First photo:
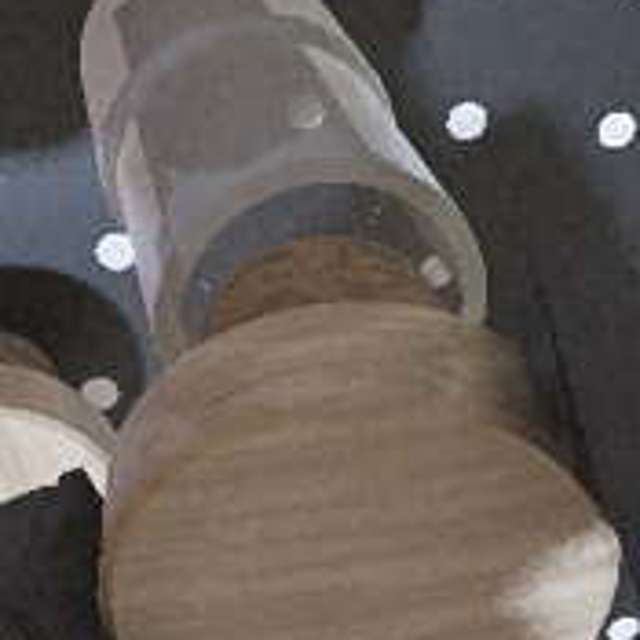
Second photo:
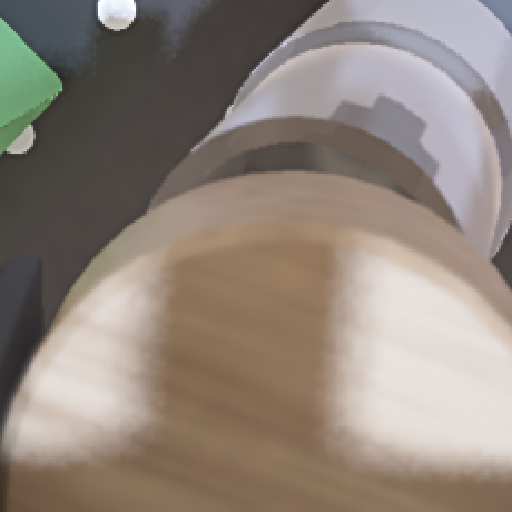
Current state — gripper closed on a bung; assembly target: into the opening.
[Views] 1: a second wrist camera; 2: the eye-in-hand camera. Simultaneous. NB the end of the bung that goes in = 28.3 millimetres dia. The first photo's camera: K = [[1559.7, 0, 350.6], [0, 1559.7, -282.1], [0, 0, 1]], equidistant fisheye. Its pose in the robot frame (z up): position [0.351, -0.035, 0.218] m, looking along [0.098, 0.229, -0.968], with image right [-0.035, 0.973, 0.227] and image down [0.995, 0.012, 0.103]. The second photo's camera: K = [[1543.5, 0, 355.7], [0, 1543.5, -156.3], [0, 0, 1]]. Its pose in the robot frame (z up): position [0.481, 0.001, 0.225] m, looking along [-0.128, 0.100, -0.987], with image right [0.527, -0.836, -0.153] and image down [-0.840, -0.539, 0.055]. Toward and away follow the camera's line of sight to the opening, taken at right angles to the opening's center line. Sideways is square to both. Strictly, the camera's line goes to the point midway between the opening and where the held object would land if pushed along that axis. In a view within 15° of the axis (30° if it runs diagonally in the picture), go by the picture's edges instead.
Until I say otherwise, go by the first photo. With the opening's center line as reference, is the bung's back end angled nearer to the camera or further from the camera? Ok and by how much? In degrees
further, 1°
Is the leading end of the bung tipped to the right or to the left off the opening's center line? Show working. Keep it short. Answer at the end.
Leading end at (325, 341)
30 mm back along its center line: (353, 537)
If it were straight, that would be at (406, 513)
The difference has a component of 58.0 px to the left
At about 12.62 px/mm, that's 58.0 / 12.62 = 4.6 mm
Its back end leans asin(4.6 / 30) = 9° that way, so its leading end points to the right
Final answer: right
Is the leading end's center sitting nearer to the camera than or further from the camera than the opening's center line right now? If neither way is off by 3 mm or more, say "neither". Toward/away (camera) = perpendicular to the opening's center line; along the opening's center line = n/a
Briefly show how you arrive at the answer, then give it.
The first photo: leading end at (325, 341), opening at (323, 312)
The second photo: leading end at (302, 305), opening at (301, 289)
Let g be the gap along the axis, d the offset away from the first photo's camera, and s the offset to the right in the first photo
s ≈ -1.0 mm
In the first photo it looks 2.6 mm out along the axis: 0.5 g + 0.86 d + 0.01 s = 2.6
In the second photo it looks 1.2 mm out along the axis: 0.37 g - 0.88 d + 0.31 s = 1.2
Solving: g = 4.7 mm, d = 0.3 mm
Final answer: neither
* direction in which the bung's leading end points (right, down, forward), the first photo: [-0.09, -0.17, 0.98]
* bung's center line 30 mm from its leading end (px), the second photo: (288, 455)
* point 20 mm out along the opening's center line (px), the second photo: (255, 370)
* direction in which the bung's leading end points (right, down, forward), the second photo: [0.00, -0.07, 1.00]
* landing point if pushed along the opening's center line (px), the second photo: (311, 288)
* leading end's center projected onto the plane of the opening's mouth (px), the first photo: (314, 319)
